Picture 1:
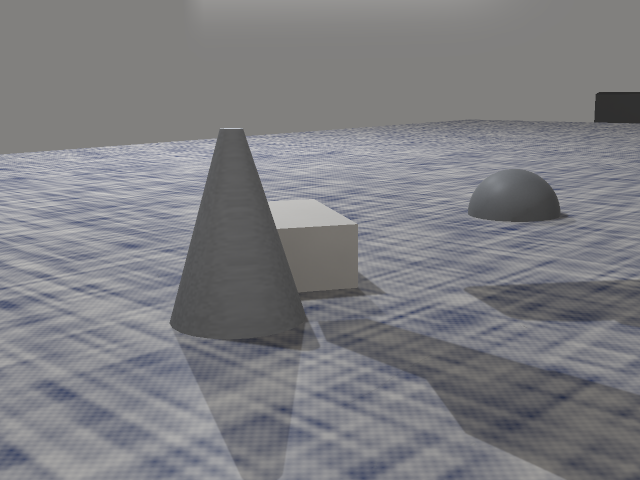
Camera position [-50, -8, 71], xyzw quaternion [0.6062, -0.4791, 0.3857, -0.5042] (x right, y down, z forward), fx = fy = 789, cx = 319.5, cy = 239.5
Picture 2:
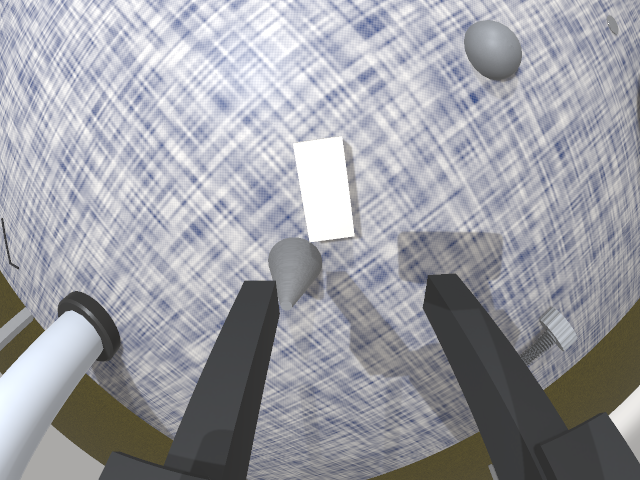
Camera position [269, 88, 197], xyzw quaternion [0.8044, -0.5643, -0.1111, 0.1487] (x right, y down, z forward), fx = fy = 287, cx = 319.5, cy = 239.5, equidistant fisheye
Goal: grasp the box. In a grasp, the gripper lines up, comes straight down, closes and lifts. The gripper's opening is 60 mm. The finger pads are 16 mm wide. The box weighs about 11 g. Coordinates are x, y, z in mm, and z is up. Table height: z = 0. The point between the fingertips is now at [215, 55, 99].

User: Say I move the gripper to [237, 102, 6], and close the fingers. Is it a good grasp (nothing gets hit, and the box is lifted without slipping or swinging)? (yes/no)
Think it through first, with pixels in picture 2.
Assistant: Open fingertips: [243, 172] and [331, 168]
Their height above the table: 6 mm
Way in: a finger hits the box at [345, 161].
Answer: no

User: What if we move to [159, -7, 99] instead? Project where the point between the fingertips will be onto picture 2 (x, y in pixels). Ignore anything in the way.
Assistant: [413, 398]

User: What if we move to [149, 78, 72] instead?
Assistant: [269, 345]

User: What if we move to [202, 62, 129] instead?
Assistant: [327, 363]

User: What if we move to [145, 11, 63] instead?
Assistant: [367, 365]
